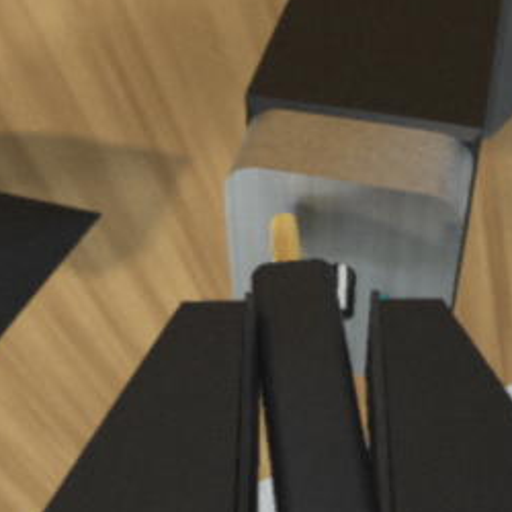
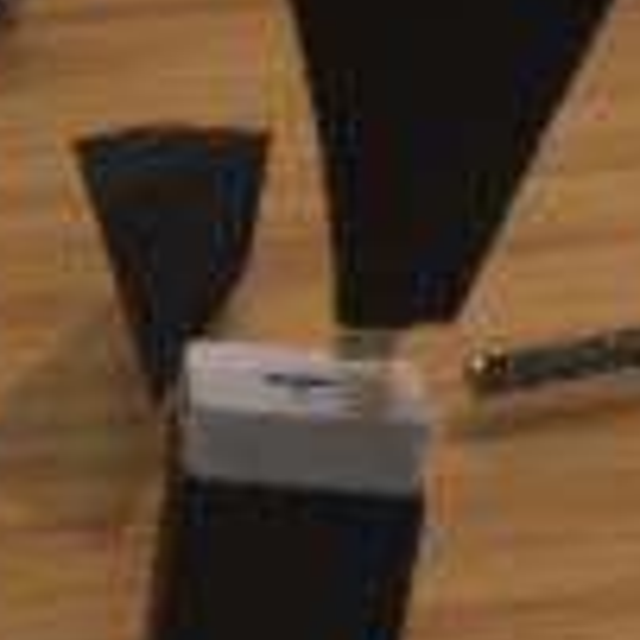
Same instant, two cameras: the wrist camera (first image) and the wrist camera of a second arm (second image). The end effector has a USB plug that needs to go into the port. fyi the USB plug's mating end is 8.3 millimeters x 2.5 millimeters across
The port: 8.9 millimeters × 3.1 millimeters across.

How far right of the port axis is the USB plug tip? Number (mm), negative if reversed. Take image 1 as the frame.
-6.8
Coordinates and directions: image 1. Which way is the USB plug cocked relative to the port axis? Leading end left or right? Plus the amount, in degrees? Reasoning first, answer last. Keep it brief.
Leading end at [284, 242]
20 mm back along its center line: [309, 412]
If it were straight, that would be at [228, 409]
The difference has a component of 78.4 px right
At about 11.92 px/mm, that's 78.4 / 11.92 = 6.6 mm
Its back end leans asin(6.6 / 20) = 19° that way, so its leading end points left
=> Left, 19°
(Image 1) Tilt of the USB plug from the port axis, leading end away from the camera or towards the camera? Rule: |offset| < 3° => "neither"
Away
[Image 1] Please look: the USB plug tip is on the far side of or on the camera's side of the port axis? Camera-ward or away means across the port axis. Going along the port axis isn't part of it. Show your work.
Image 1: leading end at [284, 242], port at [340, 292]
Image 2: leading end at [363, 356], port at [298, 381]
Let g be the gap along the axis, d the offset away from image 1's camera, and s the offset to the right in image 1
s ≈ -6.8 mm
In image 1 it looks -3.3 mm out along the axis: 0.76 g + 0.65 d + 0.03 s = -3.3
In image 2 it looks 7.4 mm across the axis (right is positive): -1.0 d - 0.07 s = 7.4
Solving: g = 1.8 mm, d = -6.9 mm
=> Camera's side
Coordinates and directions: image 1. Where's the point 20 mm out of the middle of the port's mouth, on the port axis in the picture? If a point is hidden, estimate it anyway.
[296, 454]
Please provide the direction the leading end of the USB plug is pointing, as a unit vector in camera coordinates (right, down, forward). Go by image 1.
[-0.12, -0.75, 0.65]
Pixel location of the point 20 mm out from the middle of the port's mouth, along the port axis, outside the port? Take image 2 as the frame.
[322, 221]
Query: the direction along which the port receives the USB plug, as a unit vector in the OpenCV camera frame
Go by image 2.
[-0.07, 0.86, 0.51]
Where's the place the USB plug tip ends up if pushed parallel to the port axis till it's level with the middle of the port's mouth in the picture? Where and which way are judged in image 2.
[361, 370]
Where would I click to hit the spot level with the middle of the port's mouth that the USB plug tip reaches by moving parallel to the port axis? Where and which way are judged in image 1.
[288, 228]
